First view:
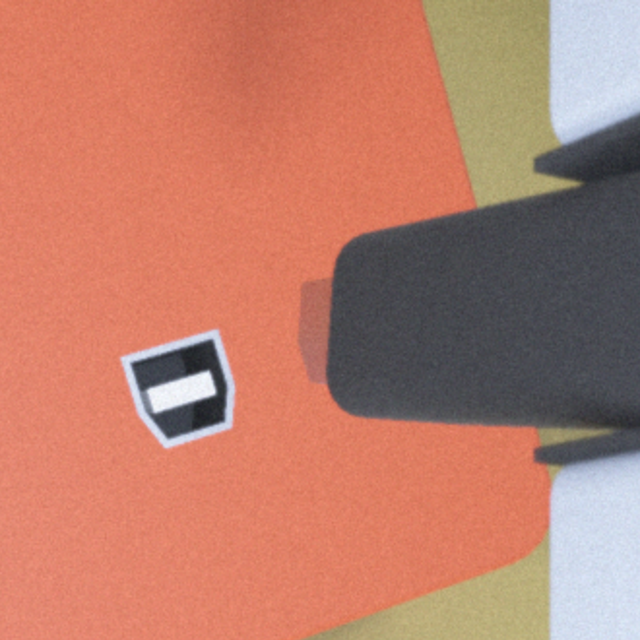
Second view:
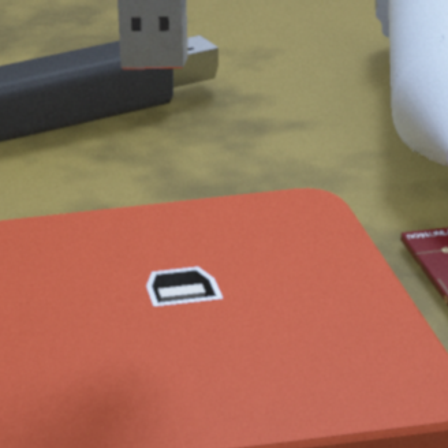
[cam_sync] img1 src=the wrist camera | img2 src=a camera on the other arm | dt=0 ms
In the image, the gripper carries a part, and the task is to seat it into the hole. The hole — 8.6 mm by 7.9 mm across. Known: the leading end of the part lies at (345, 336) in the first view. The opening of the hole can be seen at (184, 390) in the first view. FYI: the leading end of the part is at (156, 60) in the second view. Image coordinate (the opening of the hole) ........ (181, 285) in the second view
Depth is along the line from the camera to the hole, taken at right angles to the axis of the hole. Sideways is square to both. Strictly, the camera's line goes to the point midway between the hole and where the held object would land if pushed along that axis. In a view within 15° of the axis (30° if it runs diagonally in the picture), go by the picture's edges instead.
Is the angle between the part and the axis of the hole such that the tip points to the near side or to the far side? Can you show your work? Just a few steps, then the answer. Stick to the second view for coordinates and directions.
If it were straight, the part would be seen about 68° from end-on
It's seen about 74° from end-on
Its tail end leans 74 - 68 = 6° to the far side, so its tip points to the near side
Answer: Near side
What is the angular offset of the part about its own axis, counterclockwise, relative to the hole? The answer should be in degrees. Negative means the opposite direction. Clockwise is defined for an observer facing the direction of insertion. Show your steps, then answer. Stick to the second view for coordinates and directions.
Across its tip, its midline runs from (126, 61) to (187, 60)
Matched to the hole, that would run from (126, 64) to (186, 57)
So it's rolled about 20° clockwise
Answer: -20
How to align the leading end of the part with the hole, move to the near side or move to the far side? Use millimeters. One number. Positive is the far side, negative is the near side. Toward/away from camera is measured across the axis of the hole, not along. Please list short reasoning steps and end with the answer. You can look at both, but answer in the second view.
The second view: tip at (156, 60), hole at (181, 285)
The first view: tip at (345, 336), hole at (184, 390)
Let g be the gap along the axis, d the offset away from the second view's camera, and s the offset to the right in the second view
s ≈ -3.3 mm
In the second view it looks 29.1 mm out along the axis: 0.85 g + 0.52 d + 0.01 s = 29.1
In the first view it looks 0.4 mm across the axis (down is positive): 0.97 d - 0.26 s = 0.4
Solving: g = 34.6 mm, d = -0.5 mm
Answer: 0.5
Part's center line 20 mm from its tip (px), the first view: (469, 326)
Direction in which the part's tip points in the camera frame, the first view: [-0.36, -0.17, 0.92]
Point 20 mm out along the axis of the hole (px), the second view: (182, 159)
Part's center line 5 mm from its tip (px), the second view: (154, 21)
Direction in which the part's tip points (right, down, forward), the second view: [0.07, 0.86, 0.50]
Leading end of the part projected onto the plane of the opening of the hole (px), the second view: (158, 287)
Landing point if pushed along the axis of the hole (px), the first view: (217, 383)
